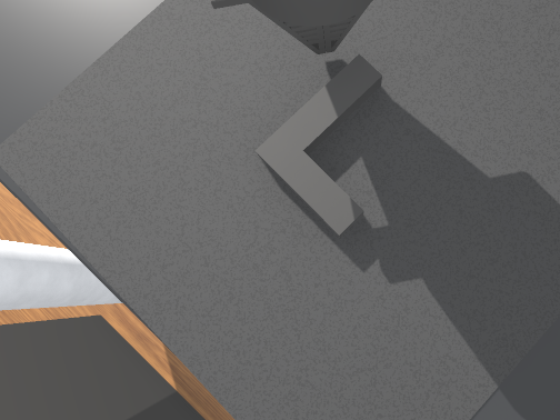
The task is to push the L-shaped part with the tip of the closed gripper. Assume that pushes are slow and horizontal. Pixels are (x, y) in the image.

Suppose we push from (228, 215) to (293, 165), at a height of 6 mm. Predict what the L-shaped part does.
It slides along with almost no turn.

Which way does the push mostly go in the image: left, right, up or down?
right
